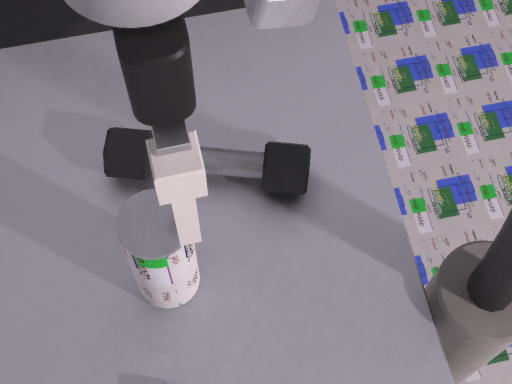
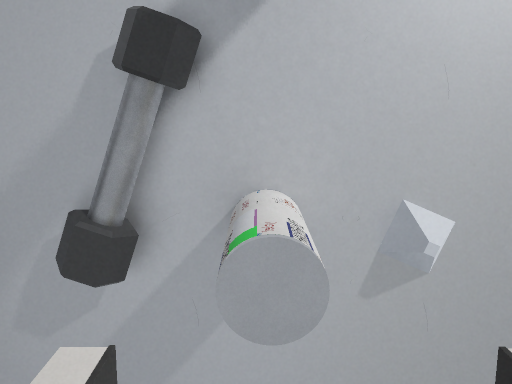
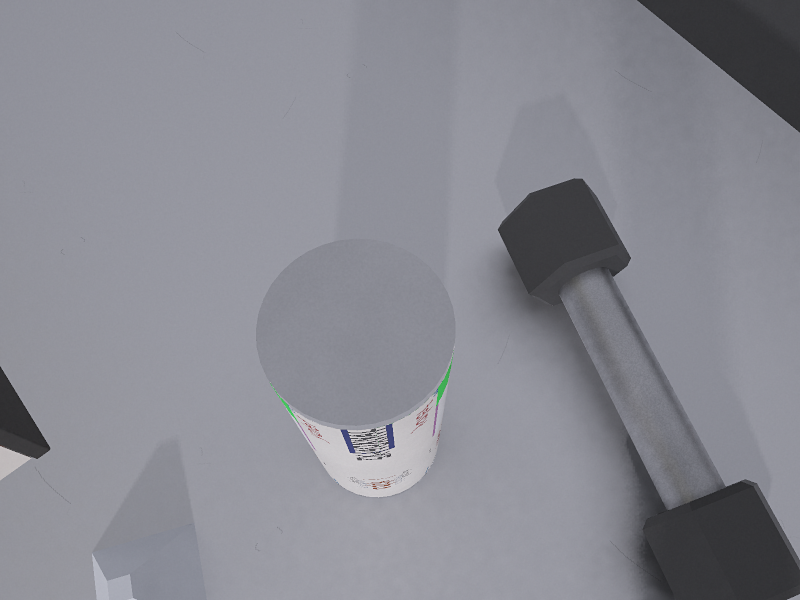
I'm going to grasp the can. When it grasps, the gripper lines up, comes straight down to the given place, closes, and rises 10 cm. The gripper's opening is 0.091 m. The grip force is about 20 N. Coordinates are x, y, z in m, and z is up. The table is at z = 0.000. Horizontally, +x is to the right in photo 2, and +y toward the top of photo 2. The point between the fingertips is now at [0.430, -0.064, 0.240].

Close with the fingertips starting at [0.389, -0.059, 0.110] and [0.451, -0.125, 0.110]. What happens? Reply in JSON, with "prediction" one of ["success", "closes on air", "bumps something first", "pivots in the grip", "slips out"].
{"prediction": "success"}
